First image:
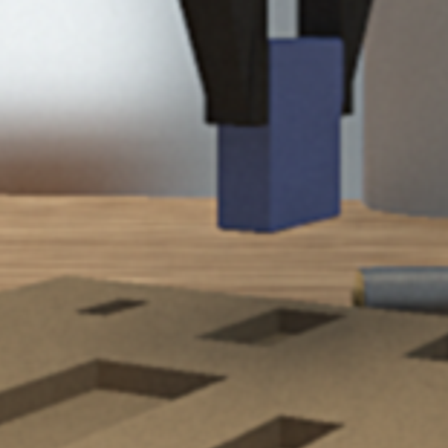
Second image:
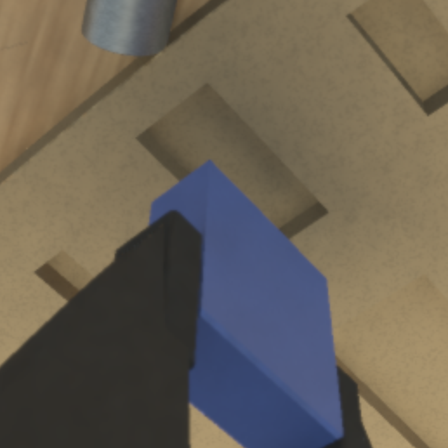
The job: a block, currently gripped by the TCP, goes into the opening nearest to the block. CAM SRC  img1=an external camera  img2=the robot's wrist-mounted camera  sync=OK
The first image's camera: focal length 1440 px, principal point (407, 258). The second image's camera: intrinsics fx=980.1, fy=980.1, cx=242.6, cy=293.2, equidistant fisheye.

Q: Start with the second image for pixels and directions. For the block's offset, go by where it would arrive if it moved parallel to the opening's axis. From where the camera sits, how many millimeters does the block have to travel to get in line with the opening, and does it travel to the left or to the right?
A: 1 mm, to the left
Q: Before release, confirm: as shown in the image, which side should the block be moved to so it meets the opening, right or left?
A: Left
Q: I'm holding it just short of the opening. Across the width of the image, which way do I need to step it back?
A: To the left.
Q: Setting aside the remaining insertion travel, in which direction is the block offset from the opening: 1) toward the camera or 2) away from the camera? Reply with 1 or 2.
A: 1
